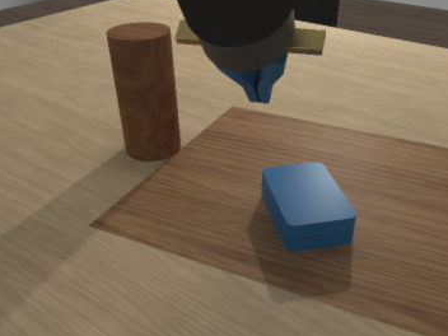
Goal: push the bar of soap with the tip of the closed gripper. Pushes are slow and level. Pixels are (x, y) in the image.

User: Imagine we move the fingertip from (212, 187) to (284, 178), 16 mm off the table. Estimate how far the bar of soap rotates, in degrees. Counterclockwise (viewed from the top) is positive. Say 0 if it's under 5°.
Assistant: -24
